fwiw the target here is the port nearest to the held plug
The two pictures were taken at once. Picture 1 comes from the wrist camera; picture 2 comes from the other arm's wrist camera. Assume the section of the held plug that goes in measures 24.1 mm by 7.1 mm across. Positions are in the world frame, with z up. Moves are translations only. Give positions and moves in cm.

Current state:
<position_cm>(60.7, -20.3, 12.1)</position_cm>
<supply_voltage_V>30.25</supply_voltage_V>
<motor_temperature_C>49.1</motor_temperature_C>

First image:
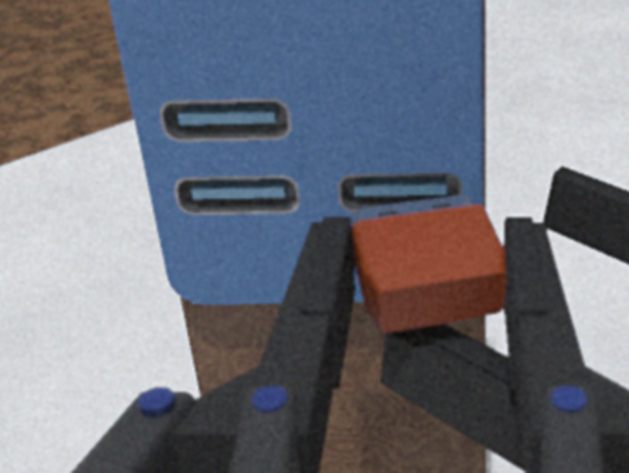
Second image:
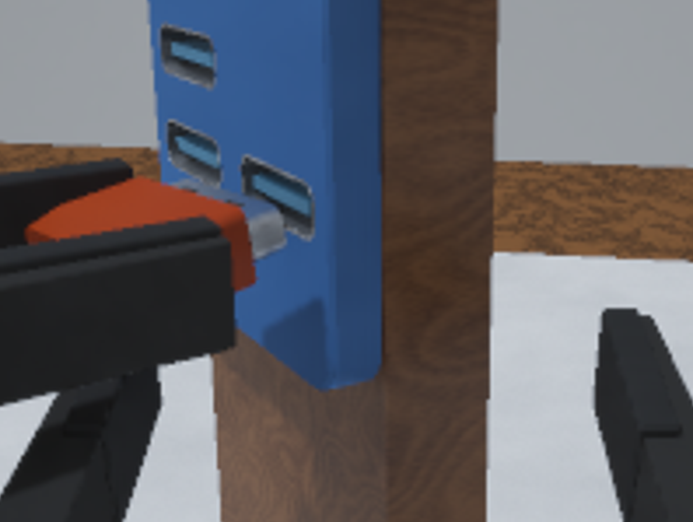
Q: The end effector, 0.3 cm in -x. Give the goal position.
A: (60.4, -20.3, 12.1)
